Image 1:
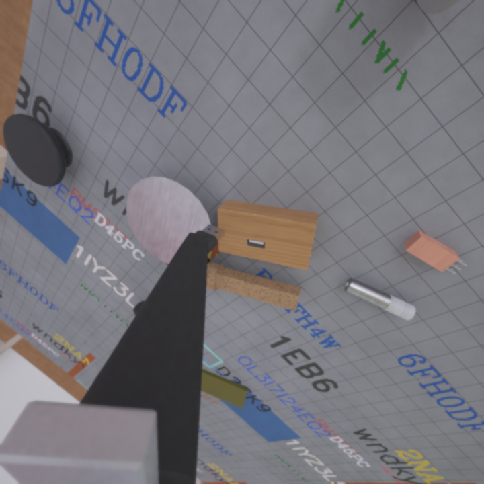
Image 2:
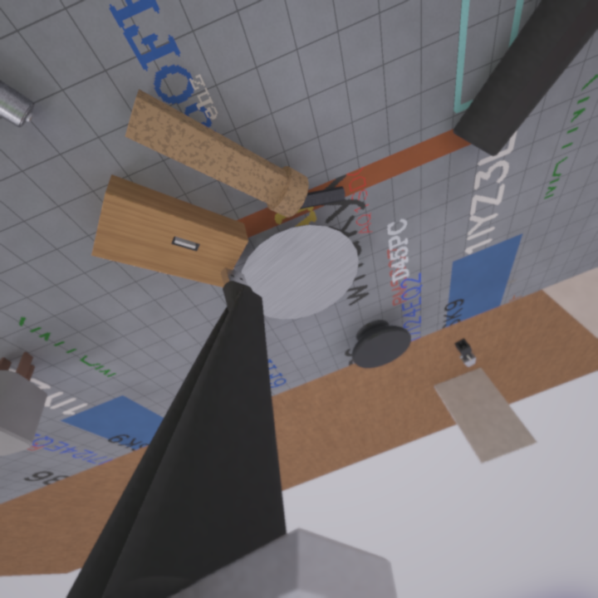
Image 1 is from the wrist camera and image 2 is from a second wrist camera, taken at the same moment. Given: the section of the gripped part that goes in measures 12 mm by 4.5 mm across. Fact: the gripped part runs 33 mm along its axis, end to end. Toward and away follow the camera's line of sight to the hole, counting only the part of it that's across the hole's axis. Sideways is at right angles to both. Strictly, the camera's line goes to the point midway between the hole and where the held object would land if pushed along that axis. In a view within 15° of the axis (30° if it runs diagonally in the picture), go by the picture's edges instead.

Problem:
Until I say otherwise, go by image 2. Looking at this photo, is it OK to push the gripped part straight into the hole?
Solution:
No. Tilt the gripped part's rear end 6 deg to the left, pivoting on its tip. Turn it 9 deg anticlockwise, as seen from its rear end. Shift the gripped part 20.9 mm to the left and 17.7 mm toward the viewer. Then push it straight in.
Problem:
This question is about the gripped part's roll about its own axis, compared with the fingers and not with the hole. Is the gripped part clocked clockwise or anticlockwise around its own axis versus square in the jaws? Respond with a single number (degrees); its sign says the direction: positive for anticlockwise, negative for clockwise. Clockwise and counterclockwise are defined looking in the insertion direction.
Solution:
0
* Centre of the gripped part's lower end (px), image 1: (216, 229)
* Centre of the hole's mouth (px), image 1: (255, 243)
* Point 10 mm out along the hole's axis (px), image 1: (251, 251)
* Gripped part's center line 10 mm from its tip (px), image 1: (209, 236)
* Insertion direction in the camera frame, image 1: [0.32, -0.48, 0.82]
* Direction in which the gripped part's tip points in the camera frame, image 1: [0.42, -0.48, 0.77]
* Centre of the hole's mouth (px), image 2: (185, 244)
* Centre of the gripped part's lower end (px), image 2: (232, 273)
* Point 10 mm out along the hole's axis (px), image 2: (186, 256)
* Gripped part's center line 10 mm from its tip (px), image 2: (236, 286)
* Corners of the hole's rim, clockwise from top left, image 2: (174, 235), (200, 244), (197, 251), (170, 244)
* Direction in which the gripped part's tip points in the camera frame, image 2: [-0.35, -0.69, 0.63]
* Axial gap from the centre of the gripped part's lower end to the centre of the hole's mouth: 3.2 mm
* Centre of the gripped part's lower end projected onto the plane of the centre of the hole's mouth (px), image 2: (231, 269)
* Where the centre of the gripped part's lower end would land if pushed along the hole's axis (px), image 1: (218, 227)
